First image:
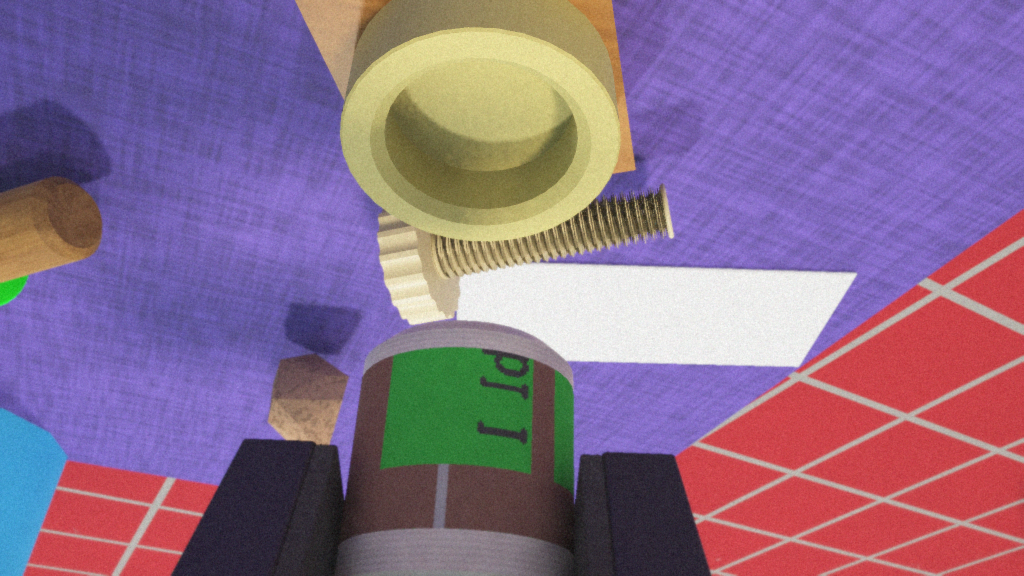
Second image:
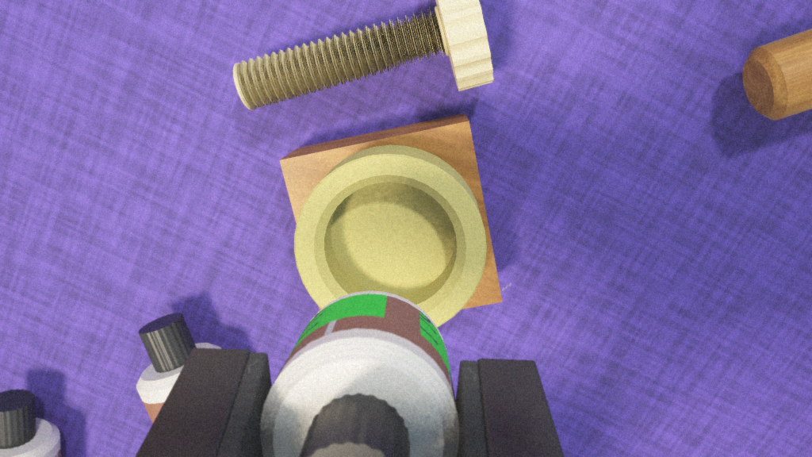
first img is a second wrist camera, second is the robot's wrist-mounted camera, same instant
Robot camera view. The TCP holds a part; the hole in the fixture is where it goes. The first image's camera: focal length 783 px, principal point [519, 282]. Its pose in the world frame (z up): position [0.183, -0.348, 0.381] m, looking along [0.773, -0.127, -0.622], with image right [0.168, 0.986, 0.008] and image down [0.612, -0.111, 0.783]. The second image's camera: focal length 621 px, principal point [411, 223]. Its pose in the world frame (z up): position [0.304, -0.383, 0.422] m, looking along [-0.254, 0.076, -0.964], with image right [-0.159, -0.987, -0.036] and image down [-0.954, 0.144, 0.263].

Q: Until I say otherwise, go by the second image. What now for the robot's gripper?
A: Swing the part's tail end 8° farther from the camera, pivoting on its leading end. Shift the part 5.2 mm closer to the camera. Then push it straight in.
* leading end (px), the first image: [470, 359]
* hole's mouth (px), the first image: [481, 150]
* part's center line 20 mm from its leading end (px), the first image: [458, 534]
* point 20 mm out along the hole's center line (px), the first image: [478, 247]
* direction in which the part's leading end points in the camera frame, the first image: [0.03, -0.86, 0.51]
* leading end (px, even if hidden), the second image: [372, 360]
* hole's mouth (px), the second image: [389, 250]
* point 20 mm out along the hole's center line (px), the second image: [382, 281]
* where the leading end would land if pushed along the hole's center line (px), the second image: [390, 272]
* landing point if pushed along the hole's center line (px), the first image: [478, 124]
